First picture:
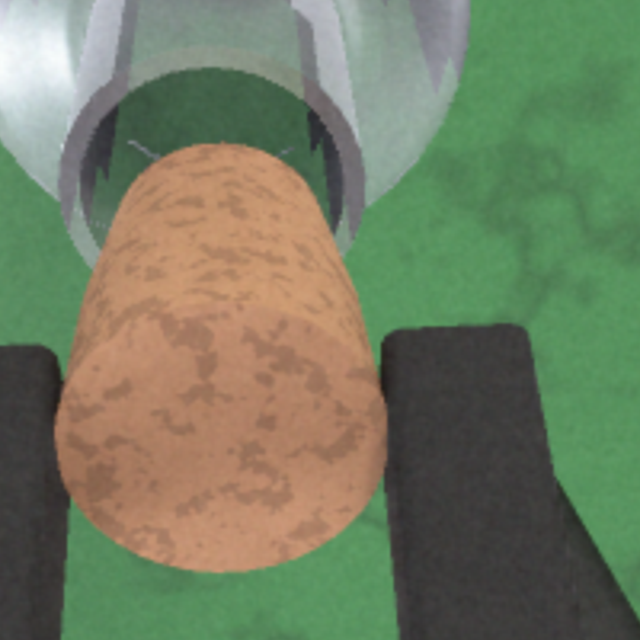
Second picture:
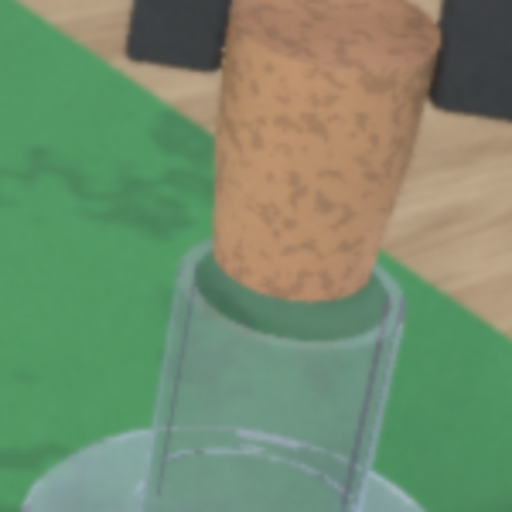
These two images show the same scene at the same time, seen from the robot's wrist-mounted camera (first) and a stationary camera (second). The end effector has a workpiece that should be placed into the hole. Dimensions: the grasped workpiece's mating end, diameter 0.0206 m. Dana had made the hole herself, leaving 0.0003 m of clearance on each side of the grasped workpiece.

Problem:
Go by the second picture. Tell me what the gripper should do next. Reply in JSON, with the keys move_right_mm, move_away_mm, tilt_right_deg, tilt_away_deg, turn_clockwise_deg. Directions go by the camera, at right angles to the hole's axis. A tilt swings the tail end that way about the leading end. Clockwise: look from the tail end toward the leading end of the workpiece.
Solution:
{"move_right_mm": 0.6, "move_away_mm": -3.4, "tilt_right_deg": 1, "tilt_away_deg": 1, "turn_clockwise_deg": 0}
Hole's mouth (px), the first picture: [212, 193]
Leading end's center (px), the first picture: [220, 240]
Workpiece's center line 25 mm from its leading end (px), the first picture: [222, 420]
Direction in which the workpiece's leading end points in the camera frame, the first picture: [-0.05, -0.58, 0.81]
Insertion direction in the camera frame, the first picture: [-0.04, -0.59, 0.80]
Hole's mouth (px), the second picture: [292, 288]
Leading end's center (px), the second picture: [292, 259]
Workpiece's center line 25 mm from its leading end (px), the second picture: [330, 48]
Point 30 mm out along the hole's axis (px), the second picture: [342, 31]
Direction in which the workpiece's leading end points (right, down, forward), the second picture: [-0.12, 0.80, 0.58]
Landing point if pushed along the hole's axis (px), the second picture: [289, 272]
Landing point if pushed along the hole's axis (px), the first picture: [220, 231]
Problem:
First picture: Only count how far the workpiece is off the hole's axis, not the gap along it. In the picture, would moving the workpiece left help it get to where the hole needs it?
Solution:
Yes
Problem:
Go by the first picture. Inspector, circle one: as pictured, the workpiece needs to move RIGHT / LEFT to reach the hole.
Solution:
Left
